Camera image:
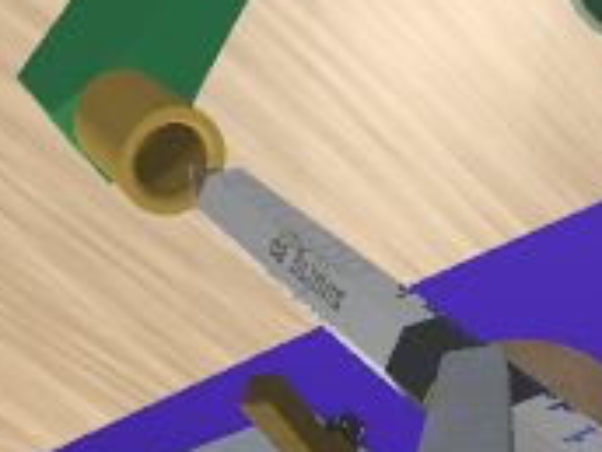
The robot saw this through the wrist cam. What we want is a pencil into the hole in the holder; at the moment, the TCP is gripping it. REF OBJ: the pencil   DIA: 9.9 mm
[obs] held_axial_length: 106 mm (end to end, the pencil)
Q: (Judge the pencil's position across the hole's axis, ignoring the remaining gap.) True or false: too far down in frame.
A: False

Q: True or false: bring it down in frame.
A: True

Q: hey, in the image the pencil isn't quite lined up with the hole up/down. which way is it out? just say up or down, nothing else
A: up
